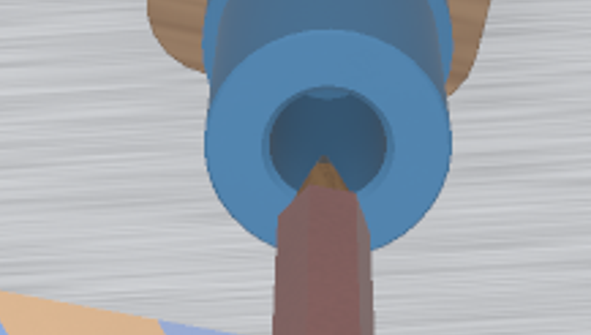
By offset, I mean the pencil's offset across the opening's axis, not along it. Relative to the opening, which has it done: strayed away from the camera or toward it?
toward
